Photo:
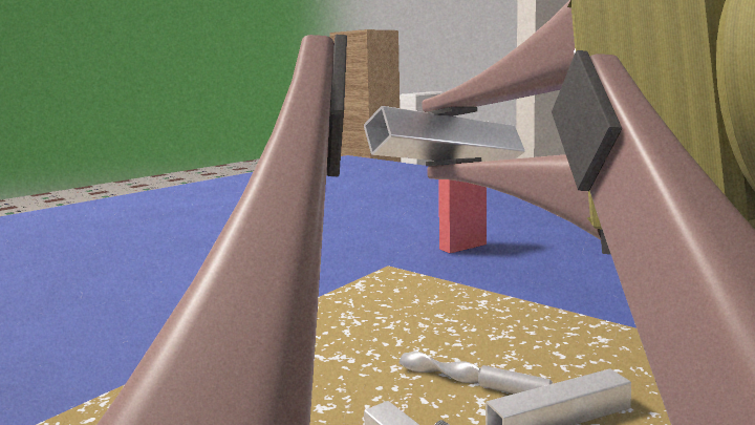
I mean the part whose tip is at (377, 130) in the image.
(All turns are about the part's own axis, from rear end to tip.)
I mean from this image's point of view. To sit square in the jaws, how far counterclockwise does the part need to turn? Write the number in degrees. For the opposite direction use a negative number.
-26
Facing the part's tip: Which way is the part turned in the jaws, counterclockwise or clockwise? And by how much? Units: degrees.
26° counterclockwise
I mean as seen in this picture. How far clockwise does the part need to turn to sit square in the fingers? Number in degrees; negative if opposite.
26
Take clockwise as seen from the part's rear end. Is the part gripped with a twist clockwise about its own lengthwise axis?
yes
